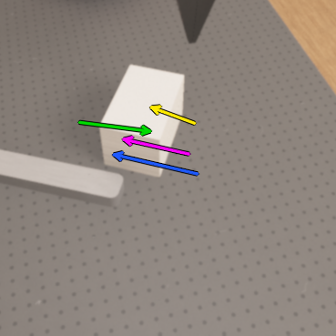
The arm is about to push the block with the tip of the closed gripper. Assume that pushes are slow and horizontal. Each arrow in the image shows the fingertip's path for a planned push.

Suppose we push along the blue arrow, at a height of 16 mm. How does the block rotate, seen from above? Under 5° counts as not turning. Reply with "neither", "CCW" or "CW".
CW
